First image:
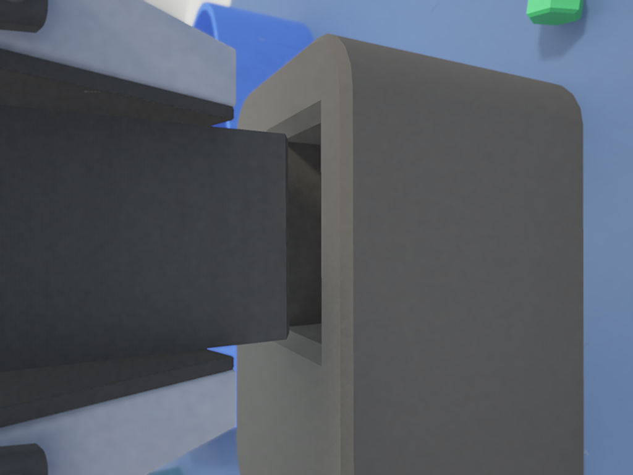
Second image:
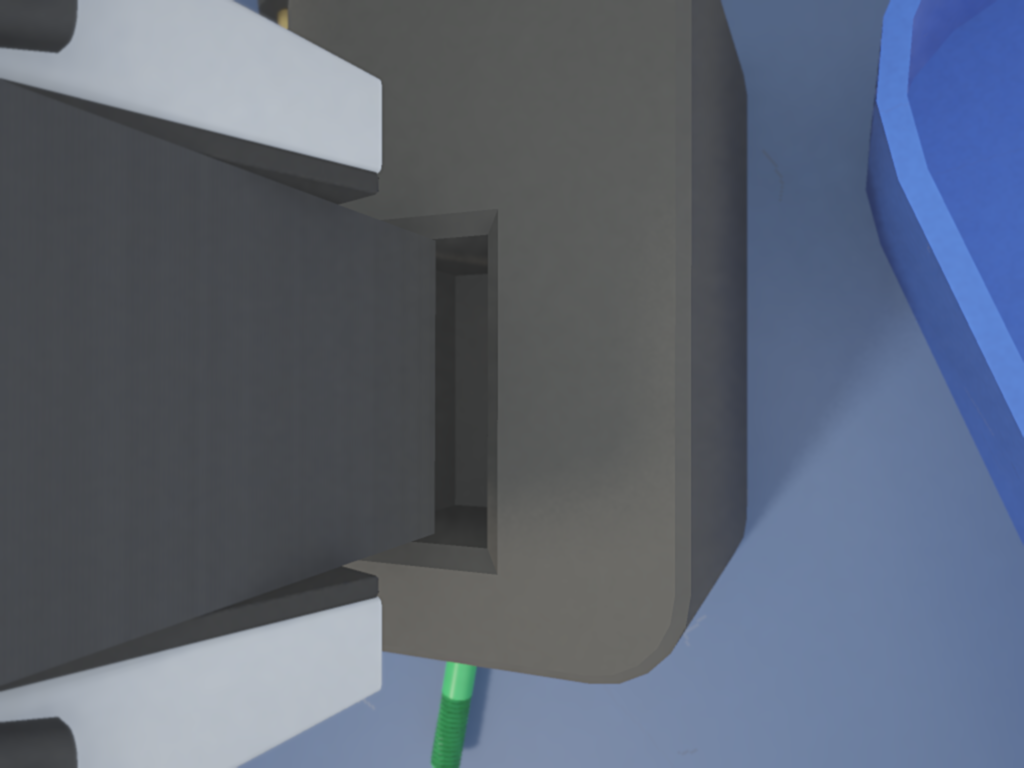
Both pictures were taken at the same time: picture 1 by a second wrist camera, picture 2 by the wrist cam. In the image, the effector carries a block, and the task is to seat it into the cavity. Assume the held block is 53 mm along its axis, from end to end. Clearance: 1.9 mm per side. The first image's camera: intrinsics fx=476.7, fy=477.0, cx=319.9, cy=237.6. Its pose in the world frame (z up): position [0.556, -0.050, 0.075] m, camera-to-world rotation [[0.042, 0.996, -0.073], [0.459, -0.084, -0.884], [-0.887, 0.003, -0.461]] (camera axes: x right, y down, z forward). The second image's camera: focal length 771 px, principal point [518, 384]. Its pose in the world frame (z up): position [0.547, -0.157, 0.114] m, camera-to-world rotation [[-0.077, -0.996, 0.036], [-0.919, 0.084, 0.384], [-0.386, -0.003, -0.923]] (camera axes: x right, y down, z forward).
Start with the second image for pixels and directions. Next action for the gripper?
It's lined up and straight, so push it straight in.
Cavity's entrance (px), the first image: [290, 233]
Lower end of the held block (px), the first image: [273, 236]
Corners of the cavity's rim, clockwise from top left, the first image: [270, 139], [314, 118], [315, 348], [271, 328]
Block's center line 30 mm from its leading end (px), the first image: [37, 238]
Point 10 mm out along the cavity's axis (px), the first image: [226, 233]
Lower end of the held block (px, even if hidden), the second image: [382, 386]
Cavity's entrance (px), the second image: [407, 391]
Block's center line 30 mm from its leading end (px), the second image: [121, 384]
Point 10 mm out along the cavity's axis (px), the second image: [349, 391]
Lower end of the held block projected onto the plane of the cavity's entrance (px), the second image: [399, 386]
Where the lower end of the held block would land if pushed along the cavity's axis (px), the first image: [293, 236]
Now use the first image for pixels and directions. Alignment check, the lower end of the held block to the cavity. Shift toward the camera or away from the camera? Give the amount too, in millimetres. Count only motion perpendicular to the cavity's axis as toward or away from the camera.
Away, 0.9 mm
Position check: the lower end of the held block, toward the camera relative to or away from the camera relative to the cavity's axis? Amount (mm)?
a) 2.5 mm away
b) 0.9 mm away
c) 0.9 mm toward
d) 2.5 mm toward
c
